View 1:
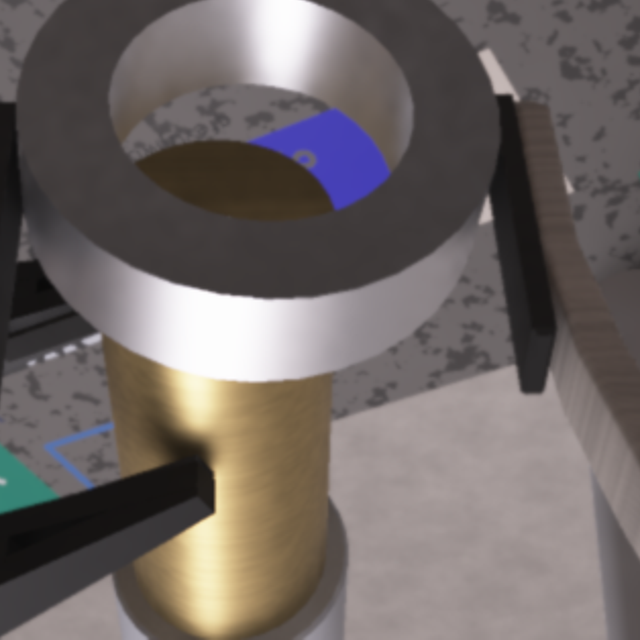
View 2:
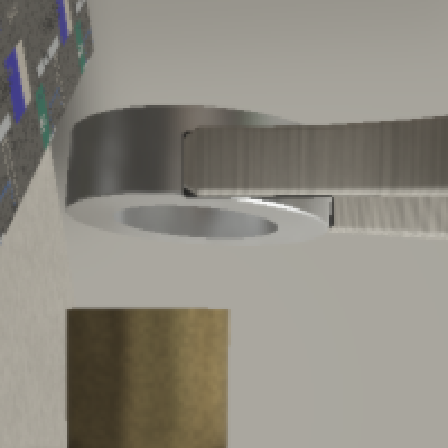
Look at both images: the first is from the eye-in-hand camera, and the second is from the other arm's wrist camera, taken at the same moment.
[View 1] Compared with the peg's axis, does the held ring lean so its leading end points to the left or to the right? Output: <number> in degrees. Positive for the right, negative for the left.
-5

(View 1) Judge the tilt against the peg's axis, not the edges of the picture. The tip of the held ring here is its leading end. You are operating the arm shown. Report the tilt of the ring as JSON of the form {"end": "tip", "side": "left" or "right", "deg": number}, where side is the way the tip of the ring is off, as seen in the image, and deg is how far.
{"end": "tip", "side": "left", "deg": 5}

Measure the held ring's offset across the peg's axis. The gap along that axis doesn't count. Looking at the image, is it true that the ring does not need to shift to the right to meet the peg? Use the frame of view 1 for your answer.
Yes

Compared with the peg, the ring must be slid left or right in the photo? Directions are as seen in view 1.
Left

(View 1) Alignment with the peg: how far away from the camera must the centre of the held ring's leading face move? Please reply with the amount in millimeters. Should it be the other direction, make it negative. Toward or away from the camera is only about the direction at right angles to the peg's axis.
7.6

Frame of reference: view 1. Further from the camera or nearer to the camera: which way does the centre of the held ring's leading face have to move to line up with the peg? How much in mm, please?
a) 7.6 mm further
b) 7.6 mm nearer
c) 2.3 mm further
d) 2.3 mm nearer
a

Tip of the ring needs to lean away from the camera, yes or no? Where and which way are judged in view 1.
No
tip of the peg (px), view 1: (213, 227)
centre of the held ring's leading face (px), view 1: (253, 188)
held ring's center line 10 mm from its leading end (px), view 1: (261, 118)
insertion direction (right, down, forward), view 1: [-0.05, 0.70, 0.71]
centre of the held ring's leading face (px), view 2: (195, 223)
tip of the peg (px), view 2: (147, 309)
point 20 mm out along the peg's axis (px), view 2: (148, 180)
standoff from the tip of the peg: 13.8 mm
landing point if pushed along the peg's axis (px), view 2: (194, 309)
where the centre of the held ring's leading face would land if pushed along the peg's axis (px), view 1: (256, 282)
